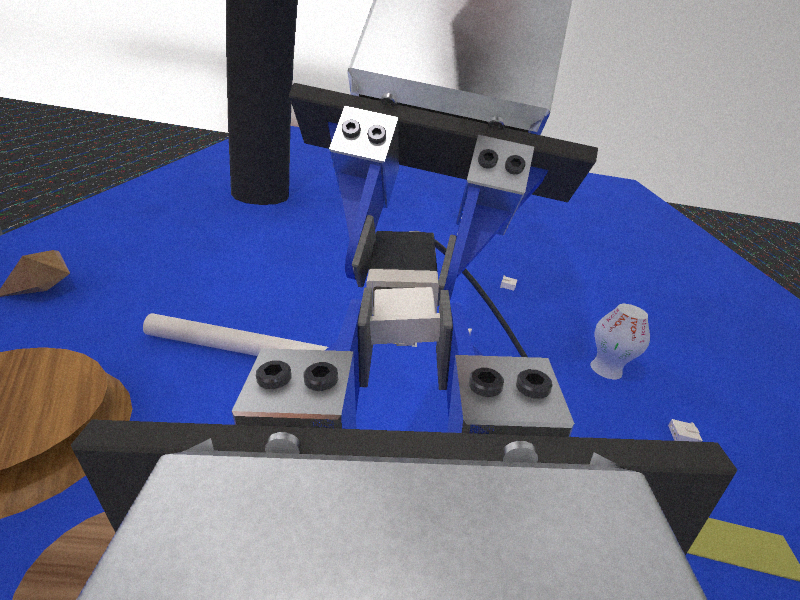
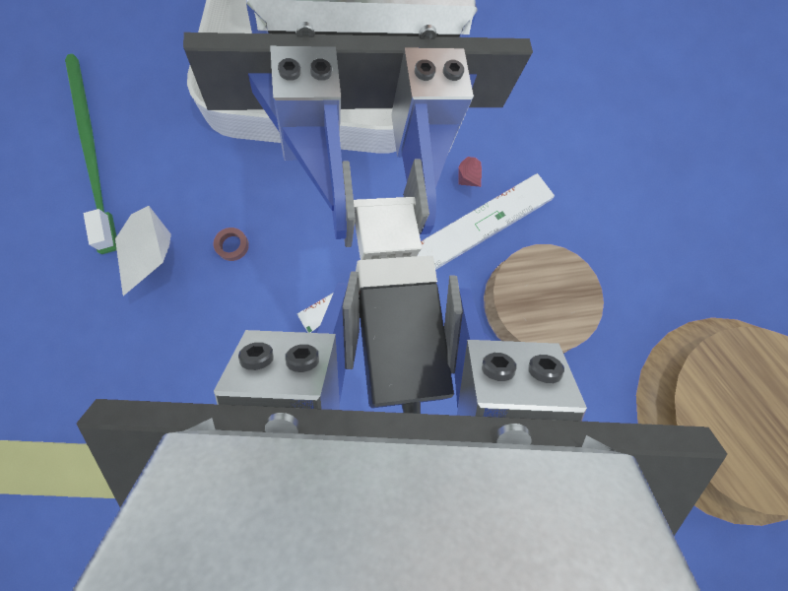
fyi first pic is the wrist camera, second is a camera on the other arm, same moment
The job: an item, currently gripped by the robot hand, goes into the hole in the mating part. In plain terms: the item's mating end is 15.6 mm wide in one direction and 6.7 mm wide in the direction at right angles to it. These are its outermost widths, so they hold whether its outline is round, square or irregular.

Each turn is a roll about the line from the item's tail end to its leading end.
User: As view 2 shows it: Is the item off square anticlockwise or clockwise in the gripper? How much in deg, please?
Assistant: 4° clockwise
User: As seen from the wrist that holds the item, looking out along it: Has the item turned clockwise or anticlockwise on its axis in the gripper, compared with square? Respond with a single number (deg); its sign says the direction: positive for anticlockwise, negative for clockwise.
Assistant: 4
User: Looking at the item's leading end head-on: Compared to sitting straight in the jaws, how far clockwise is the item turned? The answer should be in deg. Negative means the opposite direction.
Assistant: 4
